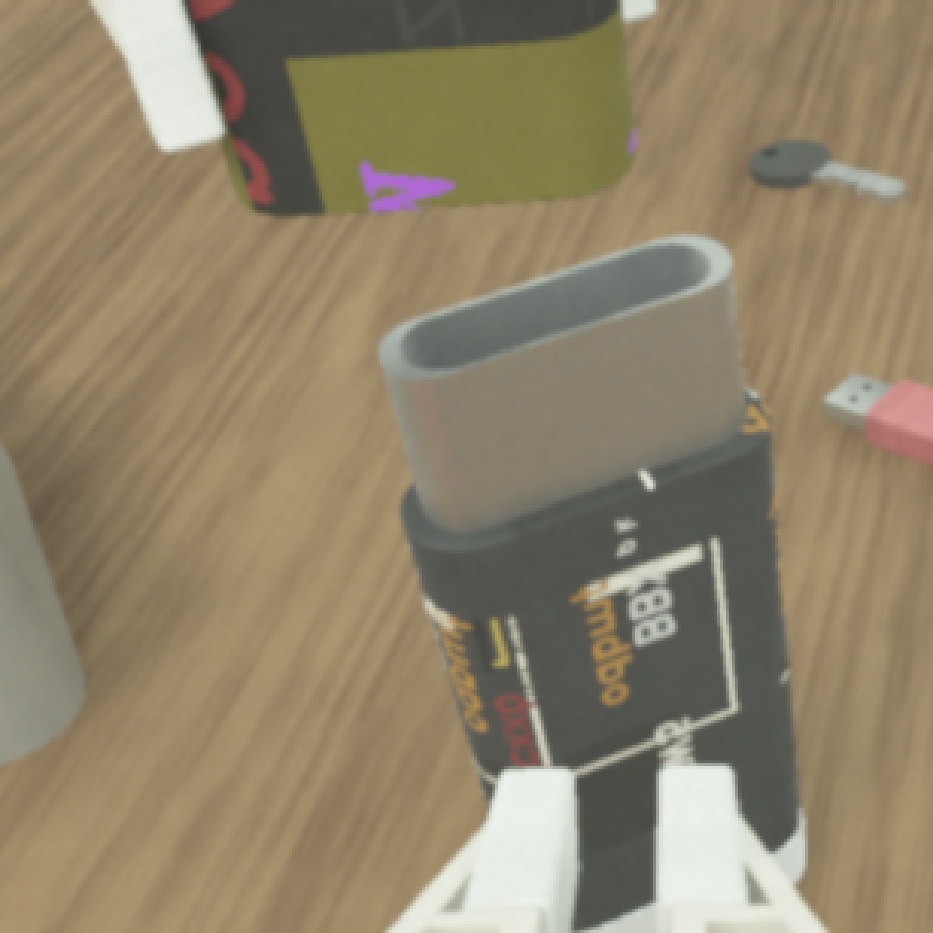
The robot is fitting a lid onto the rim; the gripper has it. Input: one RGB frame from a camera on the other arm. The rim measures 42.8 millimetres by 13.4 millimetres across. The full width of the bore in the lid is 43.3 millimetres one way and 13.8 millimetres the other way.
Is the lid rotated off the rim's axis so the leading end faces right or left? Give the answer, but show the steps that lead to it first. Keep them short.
Leading end at [435, 169]
10 mm back along its center line: [418, 85]
If it were straight, that would be at [415, 83]
The difference has a component of 2.5 px right
At about 9.15 px/mm, that's 2.5 / 9.15 = 0.3 mm
Its back end leans asin(0.3 / 10) = 2° that way, so its leading end points left
So: left

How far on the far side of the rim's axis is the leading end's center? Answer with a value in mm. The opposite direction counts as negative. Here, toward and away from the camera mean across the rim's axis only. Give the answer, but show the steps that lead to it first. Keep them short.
Leading end at [435, 169], rim at [557, 304]
Gap along the axis ≈ 12.9 mm
Pushed straight on, it lands at [459, 271]
Its miss has a component of 51.7 px away from the camera
Scale that way ≈ 4.33 px/mm
Offset = 51.7 / 4.33 = 11.9 mm
So: 11.9

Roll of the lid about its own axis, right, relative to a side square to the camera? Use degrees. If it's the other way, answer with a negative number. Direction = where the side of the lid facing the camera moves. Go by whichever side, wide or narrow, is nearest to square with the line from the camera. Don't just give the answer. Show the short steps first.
Across its leading end, its midline runs from [239, 182] to [635, 156]
Square to the camera, that would run from [236, 204] to [632, 135]
So it's rolled about 12° left
So: -12

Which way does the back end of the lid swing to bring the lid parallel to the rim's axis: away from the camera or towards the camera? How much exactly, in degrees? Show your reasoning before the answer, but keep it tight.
Leading end at [435, 169]
10 mm back along its center line: [418, 85]
If it were straight, that would be at [415, 83]
The difference has a component of 2.6 px towards the camera
At about 3.77 px/mm, that's 2.6 / 3.77 = 0.7 mm
Its back end leans asin(0.7 / 10) = 4° that way, so its leading end points away from the camera
So: away, 4 degrees

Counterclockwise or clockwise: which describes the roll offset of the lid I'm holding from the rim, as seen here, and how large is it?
Clockwise, 24°.

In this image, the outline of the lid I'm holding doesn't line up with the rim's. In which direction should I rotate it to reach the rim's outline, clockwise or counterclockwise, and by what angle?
Counterclockwise, 24°.
